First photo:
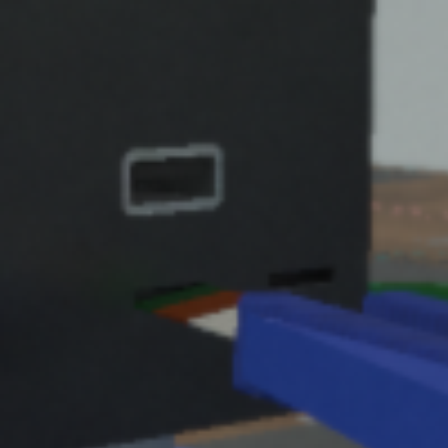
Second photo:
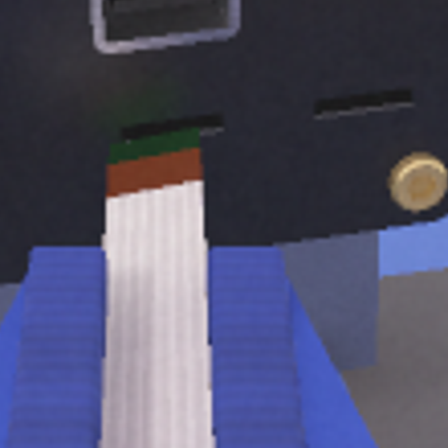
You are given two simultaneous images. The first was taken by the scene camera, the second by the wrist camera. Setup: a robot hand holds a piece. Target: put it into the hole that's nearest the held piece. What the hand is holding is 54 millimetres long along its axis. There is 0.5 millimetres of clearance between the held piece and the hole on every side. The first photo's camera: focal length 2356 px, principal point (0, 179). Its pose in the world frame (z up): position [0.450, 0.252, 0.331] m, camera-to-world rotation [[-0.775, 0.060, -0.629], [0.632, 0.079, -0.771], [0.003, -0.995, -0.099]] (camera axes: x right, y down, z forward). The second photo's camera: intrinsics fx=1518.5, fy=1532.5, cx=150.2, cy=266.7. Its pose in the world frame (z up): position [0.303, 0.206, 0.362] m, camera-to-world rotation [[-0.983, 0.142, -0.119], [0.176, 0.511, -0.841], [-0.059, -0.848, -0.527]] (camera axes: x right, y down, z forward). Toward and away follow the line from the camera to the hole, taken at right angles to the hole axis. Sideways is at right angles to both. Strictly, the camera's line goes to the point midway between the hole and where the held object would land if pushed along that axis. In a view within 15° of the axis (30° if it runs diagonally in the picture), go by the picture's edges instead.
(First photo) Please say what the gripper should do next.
Tilt the piece's back end 4 degrees toward the top of the picture and 10 degrees further from the camera, pivoting on its tip. Roll it 10 degrees clockwise, as seen from its back end. Move the piece 2 mm further from the camera. Then push it straight in.

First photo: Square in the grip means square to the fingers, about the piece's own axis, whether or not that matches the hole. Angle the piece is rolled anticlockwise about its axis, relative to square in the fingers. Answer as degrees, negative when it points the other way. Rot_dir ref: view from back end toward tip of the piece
13
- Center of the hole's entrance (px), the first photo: (172, 295)
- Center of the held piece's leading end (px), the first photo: (170, 295)
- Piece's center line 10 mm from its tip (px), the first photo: (224, 312)
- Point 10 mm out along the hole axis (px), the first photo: (239, 306)
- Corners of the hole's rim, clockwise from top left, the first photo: (137, 292), (206, 284), (206, 298), (137, 306)
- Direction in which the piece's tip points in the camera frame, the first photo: [-0.48, -0.12, 0.87]
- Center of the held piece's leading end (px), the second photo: (154, 137)
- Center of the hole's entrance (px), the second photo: (173, 128)
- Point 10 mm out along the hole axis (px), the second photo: (193, 175)
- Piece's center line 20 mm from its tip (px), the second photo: (153, 250)
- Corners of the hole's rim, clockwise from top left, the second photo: (123, 128), (221, 115), (222, 129), (124, 142)
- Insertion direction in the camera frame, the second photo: [-0.18, -0.51, 0.84]
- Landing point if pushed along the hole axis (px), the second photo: (150, 128)
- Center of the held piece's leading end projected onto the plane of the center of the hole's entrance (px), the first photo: (156, 293)
